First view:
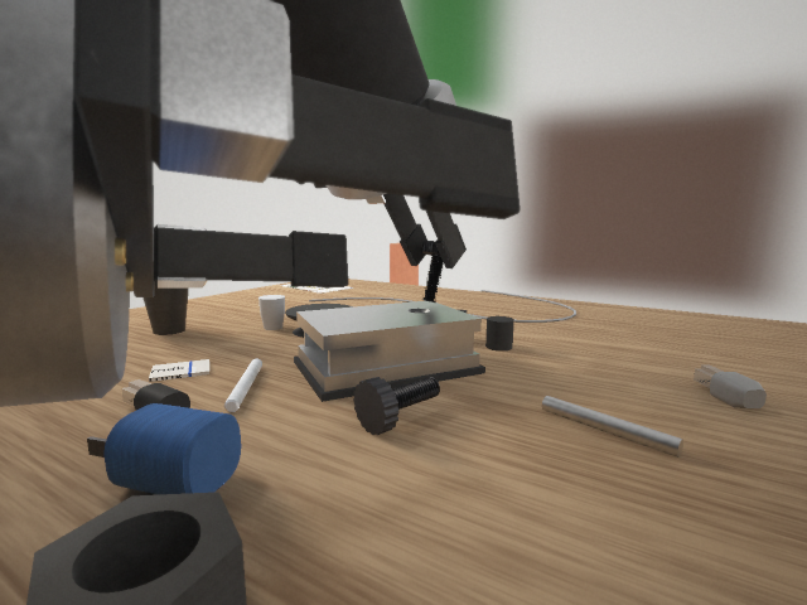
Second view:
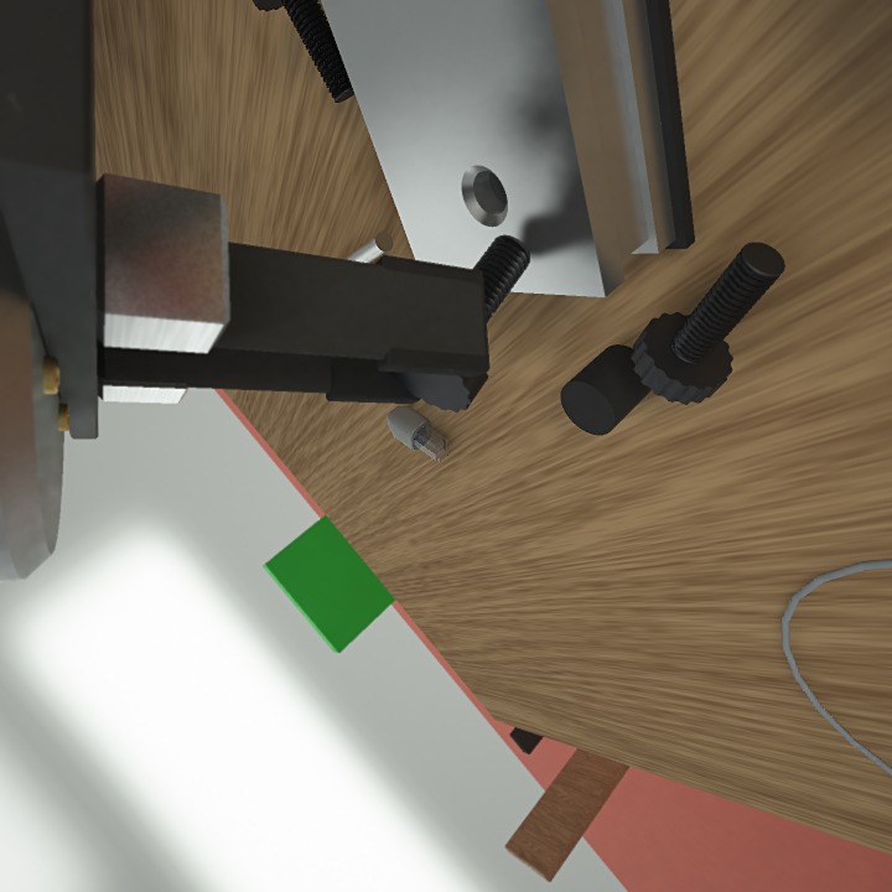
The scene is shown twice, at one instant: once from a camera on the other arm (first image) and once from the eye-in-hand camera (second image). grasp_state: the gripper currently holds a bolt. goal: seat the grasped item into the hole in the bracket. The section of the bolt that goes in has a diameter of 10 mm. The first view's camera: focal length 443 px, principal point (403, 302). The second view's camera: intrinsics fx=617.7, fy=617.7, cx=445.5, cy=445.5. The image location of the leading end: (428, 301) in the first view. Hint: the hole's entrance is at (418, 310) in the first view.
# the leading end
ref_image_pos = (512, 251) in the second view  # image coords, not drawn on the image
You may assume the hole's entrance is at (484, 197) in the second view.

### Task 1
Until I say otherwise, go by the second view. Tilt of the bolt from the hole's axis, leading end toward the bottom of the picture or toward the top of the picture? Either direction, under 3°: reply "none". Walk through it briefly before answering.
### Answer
Leading end at (512, 251)
30 mm back along its center line: (443, 345)
If it were straight, that would be at (421, 314)
The difference has a component of 38.5 px toward the bottom of the picture
At about 4.78 px/mm, that's 38.5 / 4.78 = 8.1 mm
Its tail end leans asin(8.1 / 30) = 16° that way, so its leading end points toward the top of the picture
Final answer: Up
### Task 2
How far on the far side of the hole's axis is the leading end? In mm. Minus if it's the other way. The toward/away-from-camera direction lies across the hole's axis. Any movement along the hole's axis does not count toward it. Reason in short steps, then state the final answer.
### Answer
The second view: leading end at (512, 251), hole at (484, 197)
The first view: leading end at (428, 301), hole at (418, 310)
Let g be the gap along the axis, d the offset away from the second view's camera, and s the offset downward in the second view
s ≈ 13.7 mm
In the second view it looks -0.2 mm out along the axis: 0.75 g + 0.66 d - 0.04 s = -0.2
In the first view it looks 6.2 mm out along the axis: 0.98 g - 0.14 d + 0.16 s = 6.2
Solving: g = 3.6 mm, d = -3.5 mm
Final answer: -3.5
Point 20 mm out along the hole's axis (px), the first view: (419, 279)
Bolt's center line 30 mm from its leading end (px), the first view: (438, 257)
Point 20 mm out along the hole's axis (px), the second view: (423, 233)
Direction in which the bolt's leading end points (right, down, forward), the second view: [0.53, -0.78, 0.34]
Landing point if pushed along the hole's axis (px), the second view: (522, 244)
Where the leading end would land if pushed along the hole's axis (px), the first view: (428, 306)
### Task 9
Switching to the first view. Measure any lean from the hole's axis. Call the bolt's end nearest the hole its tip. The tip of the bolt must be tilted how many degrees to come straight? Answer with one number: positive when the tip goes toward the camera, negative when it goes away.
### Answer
-11°
